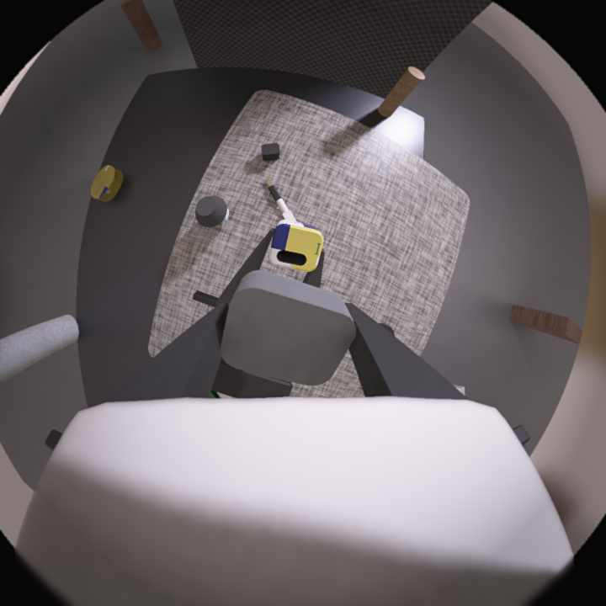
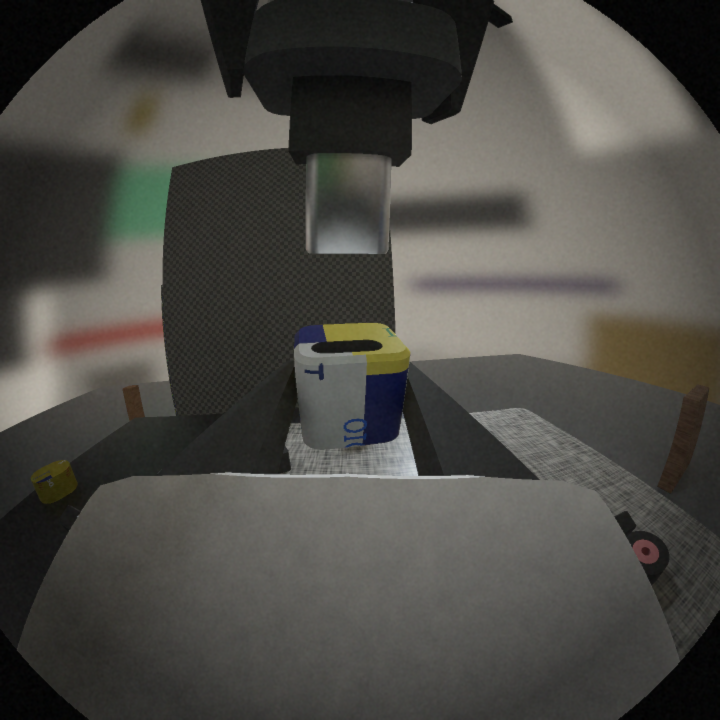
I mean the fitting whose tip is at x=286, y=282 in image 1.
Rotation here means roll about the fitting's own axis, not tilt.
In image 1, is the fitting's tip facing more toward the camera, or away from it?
away

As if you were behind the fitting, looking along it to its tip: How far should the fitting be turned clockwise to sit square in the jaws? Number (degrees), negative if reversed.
-18.3
